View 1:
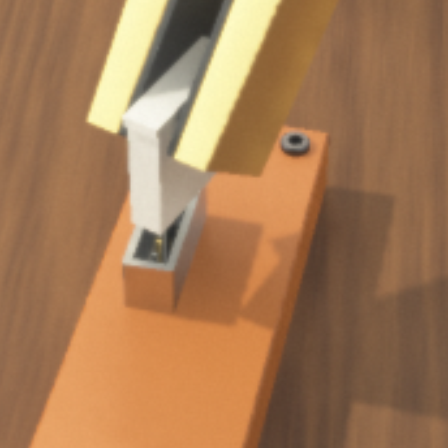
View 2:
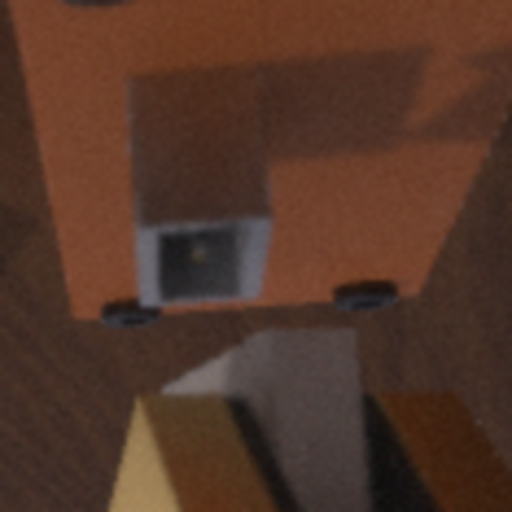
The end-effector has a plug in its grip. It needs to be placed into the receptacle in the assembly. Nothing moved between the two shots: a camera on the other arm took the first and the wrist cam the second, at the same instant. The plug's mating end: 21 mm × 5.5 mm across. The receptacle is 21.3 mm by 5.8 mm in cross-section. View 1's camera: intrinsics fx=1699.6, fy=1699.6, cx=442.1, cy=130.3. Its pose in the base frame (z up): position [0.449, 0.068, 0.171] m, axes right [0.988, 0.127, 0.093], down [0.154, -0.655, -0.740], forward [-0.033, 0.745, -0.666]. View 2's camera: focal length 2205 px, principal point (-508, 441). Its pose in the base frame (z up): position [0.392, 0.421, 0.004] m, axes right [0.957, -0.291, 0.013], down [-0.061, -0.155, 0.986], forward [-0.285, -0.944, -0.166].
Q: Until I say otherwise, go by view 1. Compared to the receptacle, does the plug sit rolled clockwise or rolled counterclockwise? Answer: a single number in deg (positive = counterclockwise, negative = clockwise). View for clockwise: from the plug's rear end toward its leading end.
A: -19
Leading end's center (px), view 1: (182, 190)
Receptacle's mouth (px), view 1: (165, 216)
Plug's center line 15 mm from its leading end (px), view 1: (181, 122)
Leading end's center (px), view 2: (251, 356)
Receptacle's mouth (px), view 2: (201, 266)
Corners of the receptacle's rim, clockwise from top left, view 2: (157, 232), (249, 224), (240, 295), (158, 302)
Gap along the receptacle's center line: 6.6 mm
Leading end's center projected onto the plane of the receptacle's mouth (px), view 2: (244, 263)
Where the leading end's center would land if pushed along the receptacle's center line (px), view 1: (182, 219)
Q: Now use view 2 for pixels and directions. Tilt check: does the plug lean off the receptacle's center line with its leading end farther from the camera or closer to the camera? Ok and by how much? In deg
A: 0°
